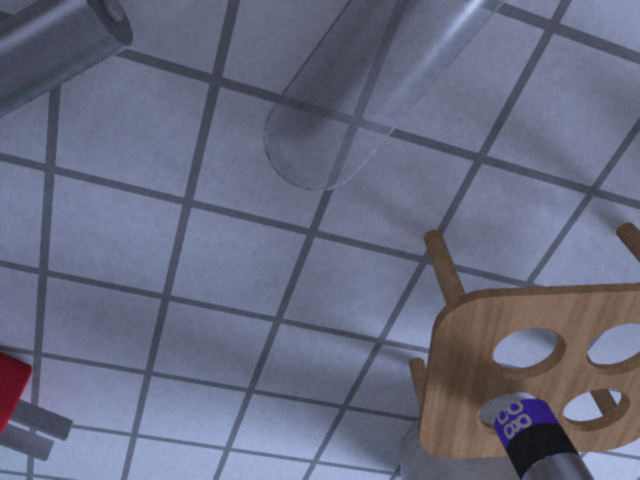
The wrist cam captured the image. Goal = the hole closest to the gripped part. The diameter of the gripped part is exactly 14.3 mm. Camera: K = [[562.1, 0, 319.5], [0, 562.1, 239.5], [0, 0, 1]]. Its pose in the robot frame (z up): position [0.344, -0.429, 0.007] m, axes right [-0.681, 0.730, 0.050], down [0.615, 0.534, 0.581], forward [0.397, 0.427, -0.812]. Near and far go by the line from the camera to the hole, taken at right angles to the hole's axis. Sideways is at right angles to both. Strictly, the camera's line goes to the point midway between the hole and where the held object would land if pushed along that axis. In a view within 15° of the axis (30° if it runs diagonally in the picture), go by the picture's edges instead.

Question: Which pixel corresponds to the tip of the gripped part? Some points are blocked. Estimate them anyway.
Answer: (520, 416)

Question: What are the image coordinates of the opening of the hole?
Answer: (510, 414)

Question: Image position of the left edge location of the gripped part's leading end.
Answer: (493, 427)

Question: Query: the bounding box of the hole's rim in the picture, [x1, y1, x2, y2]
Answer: [479, 395, 540, 433]

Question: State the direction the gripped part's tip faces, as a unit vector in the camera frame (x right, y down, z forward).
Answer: [-0.18, -0.57, 0.80]

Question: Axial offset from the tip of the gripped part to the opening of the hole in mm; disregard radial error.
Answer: 4.6 mm

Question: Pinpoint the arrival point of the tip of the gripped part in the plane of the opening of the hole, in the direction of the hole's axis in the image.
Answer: (514, 401)

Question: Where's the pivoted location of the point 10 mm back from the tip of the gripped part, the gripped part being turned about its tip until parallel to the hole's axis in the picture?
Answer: (535, 452)

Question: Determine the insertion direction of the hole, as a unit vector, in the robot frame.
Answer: [0.00, 0.00, -1.00]

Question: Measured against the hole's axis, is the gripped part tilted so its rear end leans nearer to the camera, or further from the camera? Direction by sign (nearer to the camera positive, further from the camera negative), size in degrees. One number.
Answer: -3

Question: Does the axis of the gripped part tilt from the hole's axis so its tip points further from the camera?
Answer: No

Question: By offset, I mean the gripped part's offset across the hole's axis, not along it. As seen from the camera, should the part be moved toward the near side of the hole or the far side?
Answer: far

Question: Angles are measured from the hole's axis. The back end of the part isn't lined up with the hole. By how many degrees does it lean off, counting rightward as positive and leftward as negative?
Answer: +7°

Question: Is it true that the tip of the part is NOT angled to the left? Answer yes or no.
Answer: no

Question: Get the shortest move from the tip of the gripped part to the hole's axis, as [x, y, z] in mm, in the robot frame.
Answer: [4.0, 3.6, 0.0]

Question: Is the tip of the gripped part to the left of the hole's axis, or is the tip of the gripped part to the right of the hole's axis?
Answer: Right

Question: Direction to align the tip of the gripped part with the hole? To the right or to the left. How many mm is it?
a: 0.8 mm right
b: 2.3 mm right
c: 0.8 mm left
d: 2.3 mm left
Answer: d
